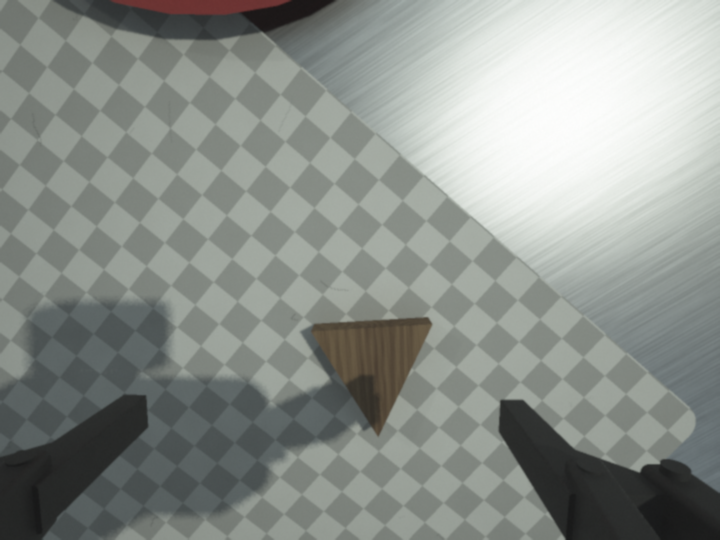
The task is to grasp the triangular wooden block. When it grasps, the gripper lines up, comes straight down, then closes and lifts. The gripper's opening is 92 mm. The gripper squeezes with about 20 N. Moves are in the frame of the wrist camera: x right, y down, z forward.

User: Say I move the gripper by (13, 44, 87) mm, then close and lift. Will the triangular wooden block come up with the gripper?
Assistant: No.
